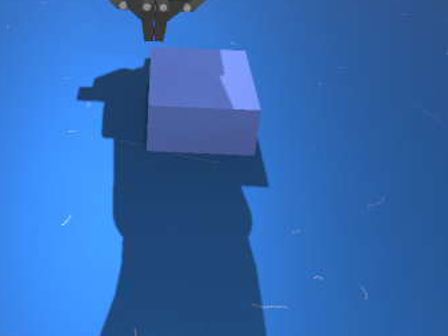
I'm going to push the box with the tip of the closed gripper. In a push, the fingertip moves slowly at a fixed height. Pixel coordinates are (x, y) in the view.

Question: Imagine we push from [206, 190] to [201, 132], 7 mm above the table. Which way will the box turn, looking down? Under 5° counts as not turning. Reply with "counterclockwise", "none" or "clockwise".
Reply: none

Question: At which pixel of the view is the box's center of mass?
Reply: [199, 97]

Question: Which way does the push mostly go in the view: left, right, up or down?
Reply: up
